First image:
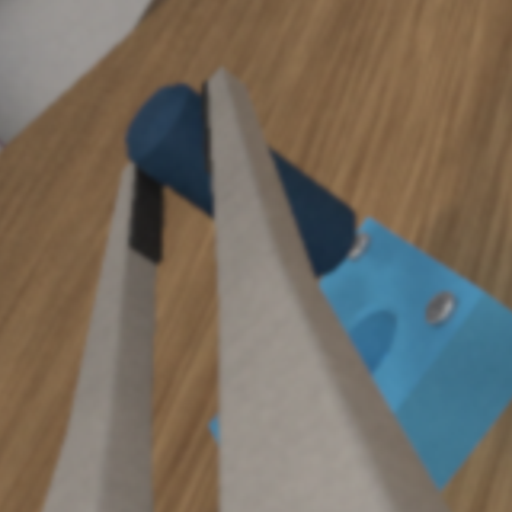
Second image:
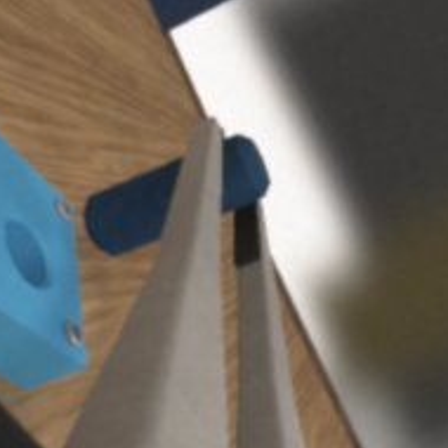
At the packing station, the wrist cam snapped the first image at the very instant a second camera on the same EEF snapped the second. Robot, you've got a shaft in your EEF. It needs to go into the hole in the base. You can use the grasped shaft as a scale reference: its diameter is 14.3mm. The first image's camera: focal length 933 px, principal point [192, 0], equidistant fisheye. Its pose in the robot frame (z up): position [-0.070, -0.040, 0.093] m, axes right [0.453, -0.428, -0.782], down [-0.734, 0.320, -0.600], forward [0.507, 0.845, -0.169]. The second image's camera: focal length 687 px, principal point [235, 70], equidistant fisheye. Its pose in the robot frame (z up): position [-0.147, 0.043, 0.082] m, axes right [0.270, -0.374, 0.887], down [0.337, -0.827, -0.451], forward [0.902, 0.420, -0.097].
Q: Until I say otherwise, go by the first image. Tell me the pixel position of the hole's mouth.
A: [359, 347]
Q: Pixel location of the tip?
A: [333, 249]
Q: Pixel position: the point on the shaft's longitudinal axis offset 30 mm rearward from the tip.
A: [191, 147]
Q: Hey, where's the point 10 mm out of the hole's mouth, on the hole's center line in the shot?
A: [312, 317]
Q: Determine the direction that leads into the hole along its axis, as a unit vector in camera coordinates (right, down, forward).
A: [0.78, 0.60, 0.17]
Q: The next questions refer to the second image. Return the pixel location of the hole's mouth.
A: [29, 251]
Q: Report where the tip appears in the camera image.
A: [96, 228]
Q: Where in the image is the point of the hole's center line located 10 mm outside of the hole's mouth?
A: [70, 233]
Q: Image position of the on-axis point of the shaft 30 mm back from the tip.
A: [221, 177]
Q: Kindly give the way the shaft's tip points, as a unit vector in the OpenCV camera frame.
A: [-0.90, 0.40, 0.14]
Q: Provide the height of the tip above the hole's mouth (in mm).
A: 10.3 mm
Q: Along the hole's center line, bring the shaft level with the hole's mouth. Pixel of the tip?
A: [56, 246]
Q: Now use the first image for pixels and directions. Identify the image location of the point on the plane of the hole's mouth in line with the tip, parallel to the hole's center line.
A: [379, 280]
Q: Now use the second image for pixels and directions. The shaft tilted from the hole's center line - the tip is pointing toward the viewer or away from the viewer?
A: Away
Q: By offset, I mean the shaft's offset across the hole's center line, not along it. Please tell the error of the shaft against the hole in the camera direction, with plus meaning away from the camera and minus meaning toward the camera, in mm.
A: +12.9 mm
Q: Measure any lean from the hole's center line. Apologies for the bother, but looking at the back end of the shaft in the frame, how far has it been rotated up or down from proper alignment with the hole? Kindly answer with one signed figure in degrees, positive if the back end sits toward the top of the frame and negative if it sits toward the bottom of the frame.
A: -3°
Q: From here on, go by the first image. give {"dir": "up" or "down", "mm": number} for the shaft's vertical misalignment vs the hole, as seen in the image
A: {"dir": "up", "mm": 10.8}
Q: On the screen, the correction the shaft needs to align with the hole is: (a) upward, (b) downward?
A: (b) downward
